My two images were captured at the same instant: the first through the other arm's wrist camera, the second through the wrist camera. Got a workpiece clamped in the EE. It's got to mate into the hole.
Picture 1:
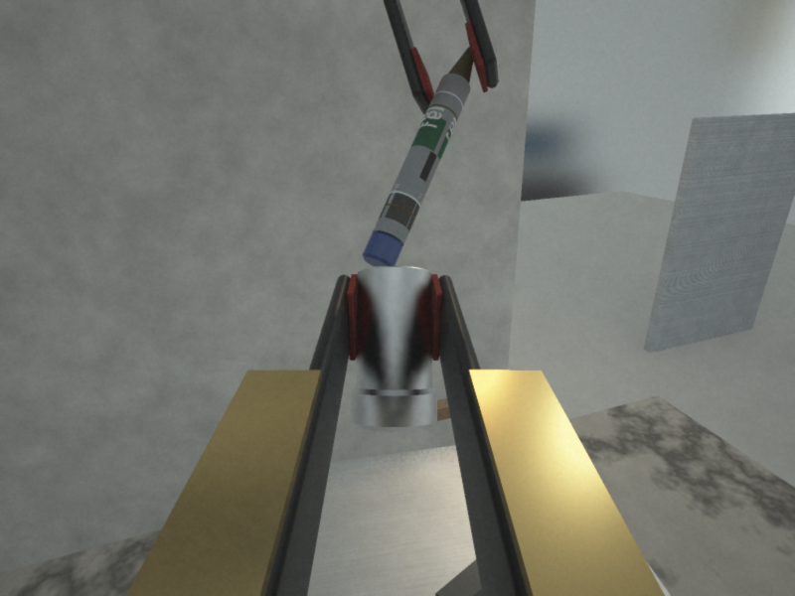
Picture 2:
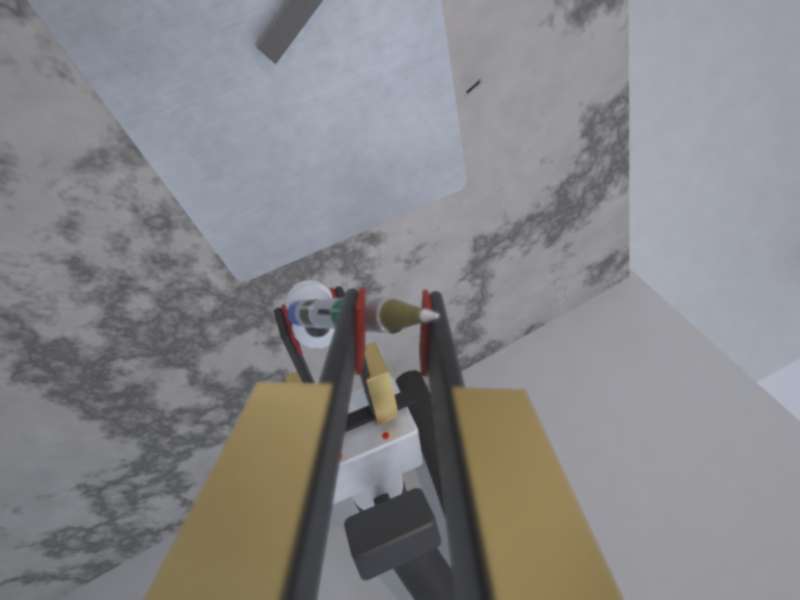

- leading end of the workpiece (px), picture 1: (376, 264)
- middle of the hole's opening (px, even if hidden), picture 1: (394, 272)
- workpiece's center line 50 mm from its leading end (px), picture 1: (428, 146)
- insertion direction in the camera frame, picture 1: [0.00, 0.99, -0.11]
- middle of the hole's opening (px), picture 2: (317, 325)
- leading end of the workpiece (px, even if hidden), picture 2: (299, 312)
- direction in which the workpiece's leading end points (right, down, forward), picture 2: [-0.58, 0.01, 0.82]
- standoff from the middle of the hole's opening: 4.9 mm
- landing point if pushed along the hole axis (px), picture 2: (298, 310)
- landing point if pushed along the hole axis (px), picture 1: (376, 277)
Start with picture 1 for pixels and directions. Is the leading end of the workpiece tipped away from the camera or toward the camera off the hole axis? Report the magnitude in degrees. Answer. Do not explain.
toward, 6 degrees
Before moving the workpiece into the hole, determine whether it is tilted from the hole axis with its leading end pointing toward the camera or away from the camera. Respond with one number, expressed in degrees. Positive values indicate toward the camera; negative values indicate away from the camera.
6
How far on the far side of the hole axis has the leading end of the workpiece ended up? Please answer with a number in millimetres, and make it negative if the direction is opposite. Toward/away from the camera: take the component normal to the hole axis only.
10.3
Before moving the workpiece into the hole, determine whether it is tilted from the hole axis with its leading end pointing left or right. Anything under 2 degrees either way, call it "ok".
left
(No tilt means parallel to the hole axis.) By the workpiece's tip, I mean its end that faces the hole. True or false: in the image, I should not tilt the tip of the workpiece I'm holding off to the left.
True
